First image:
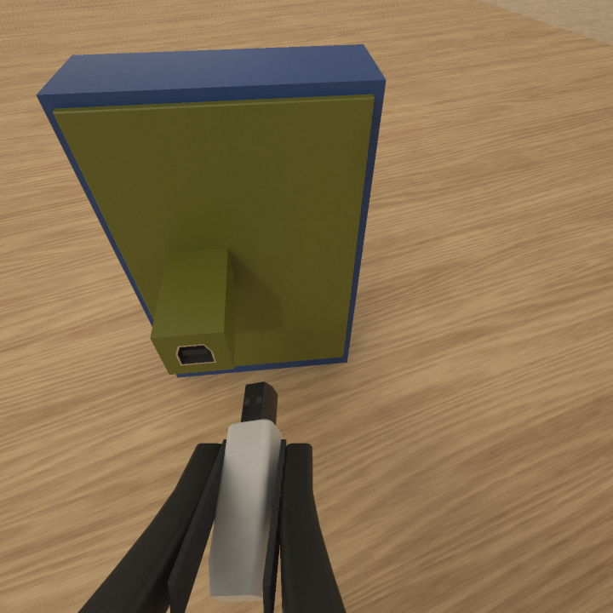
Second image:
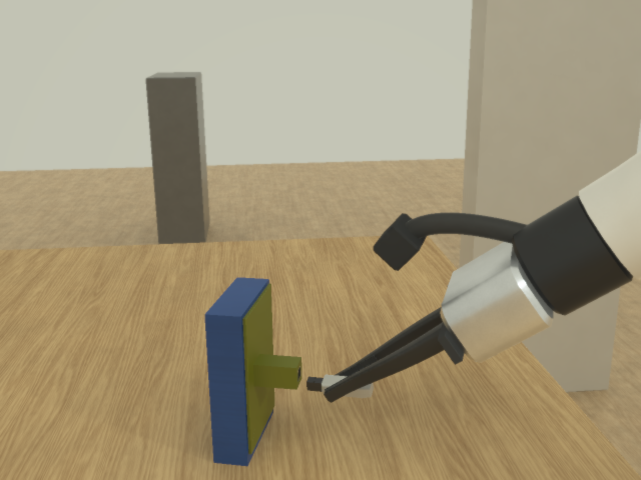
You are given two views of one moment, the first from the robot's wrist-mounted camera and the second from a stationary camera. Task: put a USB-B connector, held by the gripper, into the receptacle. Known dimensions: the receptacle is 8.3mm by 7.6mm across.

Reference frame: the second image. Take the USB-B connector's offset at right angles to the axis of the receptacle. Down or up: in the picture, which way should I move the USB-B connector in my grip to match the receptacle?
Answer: up
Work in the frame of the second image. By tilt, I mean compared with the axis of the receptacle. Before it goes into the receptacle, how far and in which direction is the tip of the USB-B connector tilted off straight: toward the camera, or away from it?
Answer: 7° away from the camera
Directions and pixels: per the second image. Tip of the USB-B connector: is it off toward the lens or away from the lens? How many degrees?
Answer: Away from the lens, 7°
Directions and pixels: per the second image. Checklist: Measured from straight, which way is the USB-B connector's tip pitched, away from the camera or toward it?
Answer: The tip is pitched 7° away from the camera.
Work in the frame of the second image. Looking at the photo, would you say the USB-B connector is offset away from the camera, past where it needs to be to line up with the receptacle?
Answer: Yes
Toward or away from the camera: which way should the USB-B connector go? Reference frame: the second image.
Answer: Toward the camera
